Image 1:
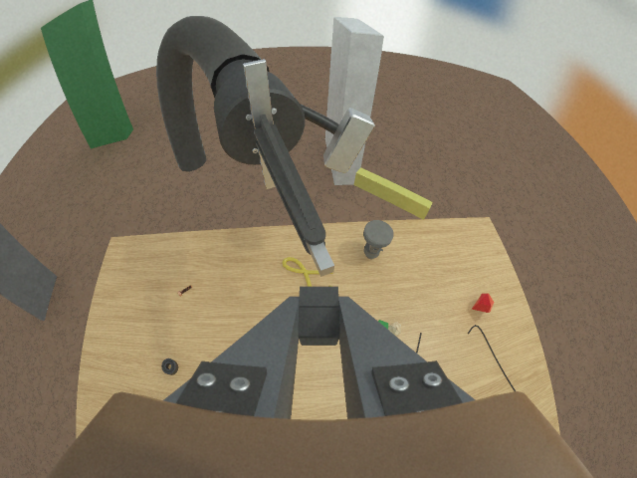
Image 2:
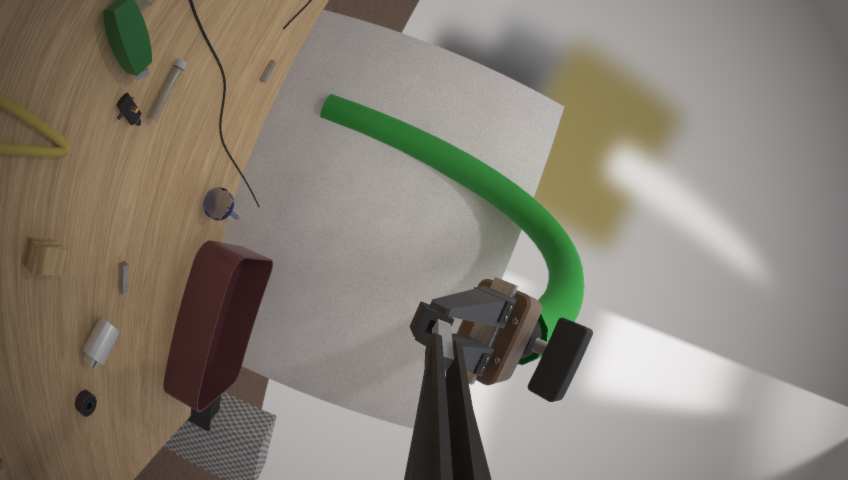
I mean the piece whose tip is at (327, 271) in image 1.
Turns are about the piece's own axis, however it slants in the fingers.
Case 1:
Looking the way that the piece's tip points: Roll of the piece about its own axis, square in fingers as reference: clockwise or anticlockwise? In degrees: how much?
0°
